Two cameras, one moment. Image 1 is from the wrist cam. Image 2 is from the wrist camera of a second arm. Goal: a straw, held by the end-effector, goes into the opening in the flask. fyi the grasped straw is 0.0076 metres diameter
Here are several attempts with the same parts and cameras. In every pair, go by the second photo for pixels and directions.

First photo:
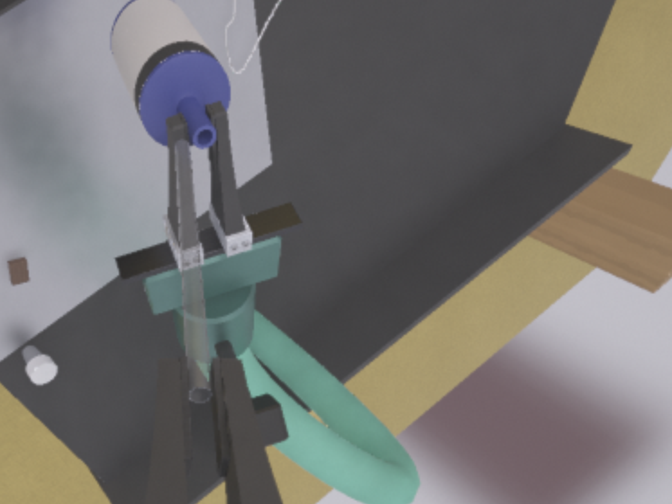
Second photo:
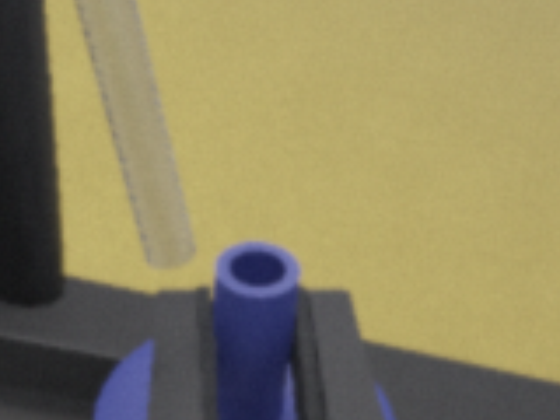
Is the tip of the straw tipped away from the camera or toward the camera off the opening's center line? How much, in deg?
Toward, 7.1°

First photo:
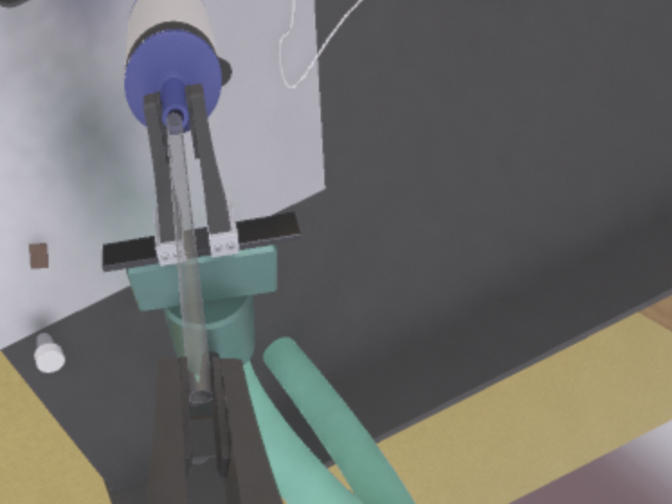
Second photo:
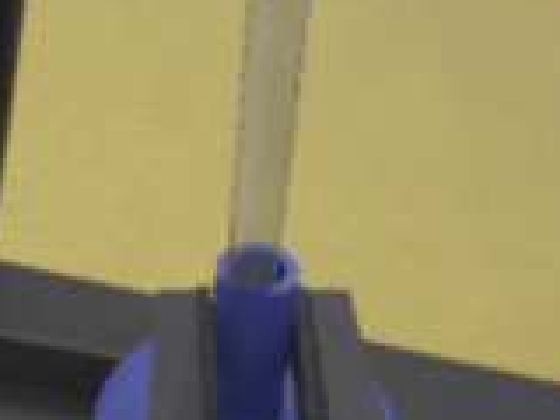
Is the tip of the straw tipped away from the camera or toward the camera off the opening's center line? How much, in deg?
Away, 3.1°

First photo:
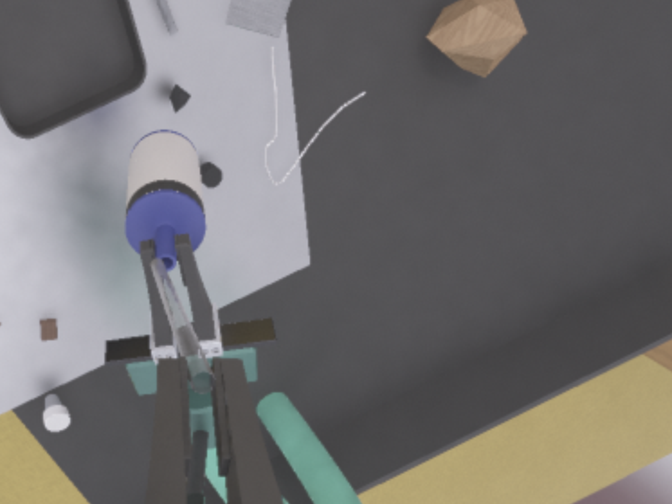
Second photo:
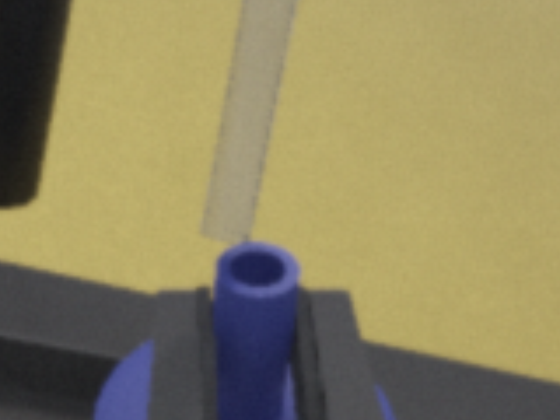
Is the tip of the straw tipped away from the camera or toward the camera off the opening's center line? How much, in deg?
Toward, 24.7°
